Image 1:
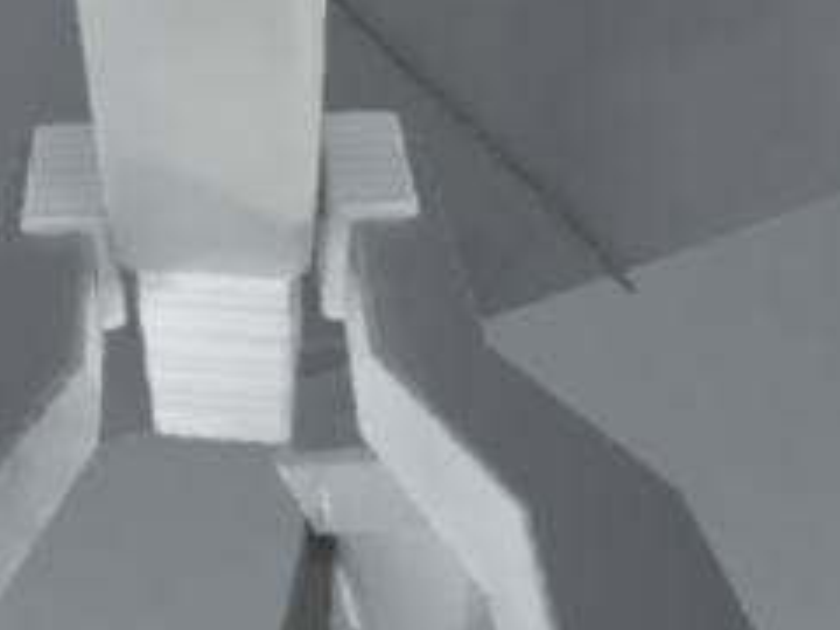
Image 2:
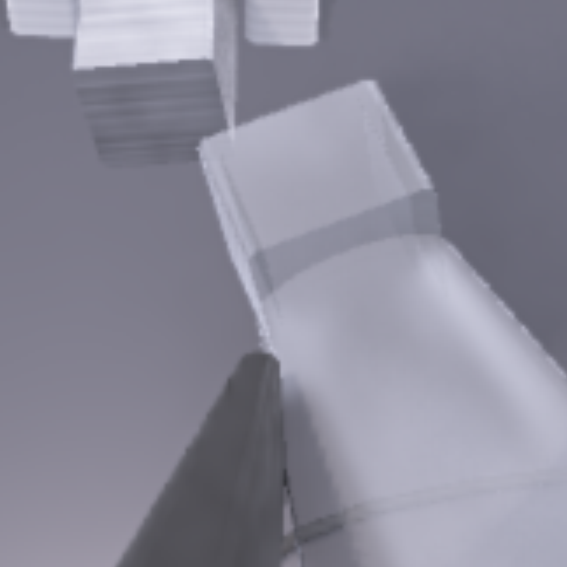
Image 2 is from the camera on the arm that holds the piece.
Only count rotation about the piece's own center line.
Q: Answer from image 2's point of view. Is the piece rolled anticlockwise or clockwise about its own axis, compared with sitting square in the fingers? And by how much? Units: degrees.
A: Anticlockwise, 6.4°

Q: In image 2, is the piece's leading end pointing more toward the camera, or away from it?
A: Away
